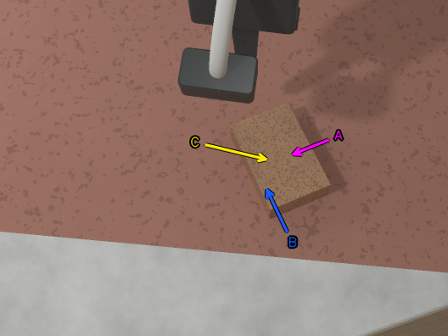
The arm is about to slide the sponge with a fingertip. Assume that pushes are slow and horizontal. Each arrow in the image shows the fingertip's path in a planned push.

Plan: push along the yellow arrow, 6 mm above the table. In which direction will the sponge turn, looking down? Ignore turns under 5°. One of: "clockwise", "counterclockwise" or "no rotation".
clockwise
